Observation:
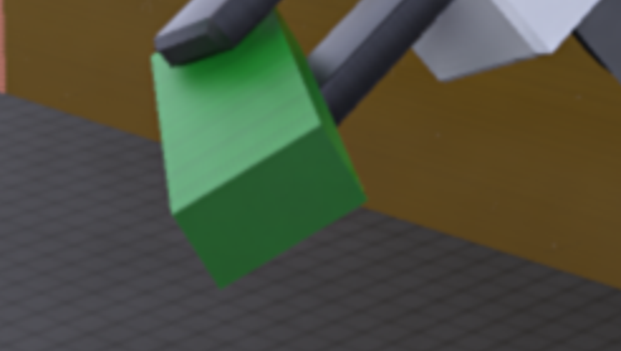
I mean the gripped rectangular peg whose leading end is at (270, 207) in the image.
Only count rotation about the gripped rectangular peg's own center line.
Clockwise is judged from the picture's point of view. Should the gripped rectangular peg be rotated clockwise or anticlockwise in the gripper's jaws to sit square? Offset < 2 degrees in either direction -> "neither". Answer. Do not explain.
anticlockwise
